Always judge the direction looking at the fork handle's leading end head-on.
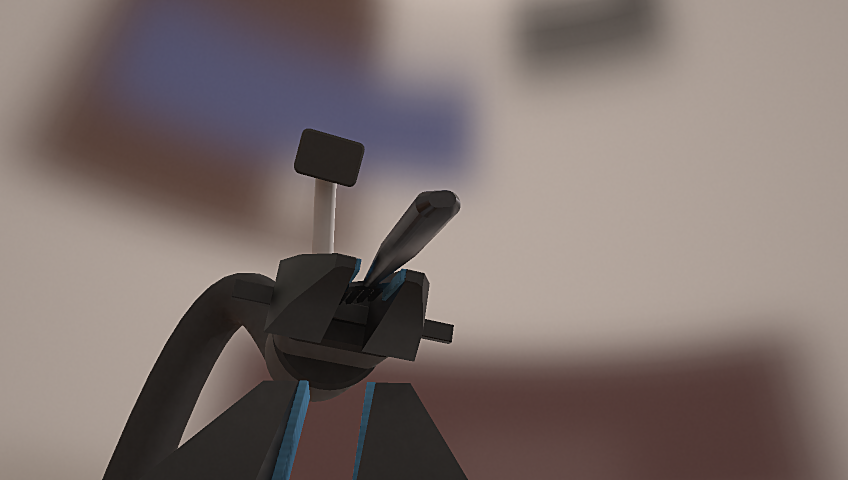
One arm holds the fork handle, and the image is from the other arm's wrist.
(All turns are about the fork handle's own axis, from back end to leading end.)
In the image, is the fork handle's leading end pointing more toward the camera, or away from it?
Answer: toward
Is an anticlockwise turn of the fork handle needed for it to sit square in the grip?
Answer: no
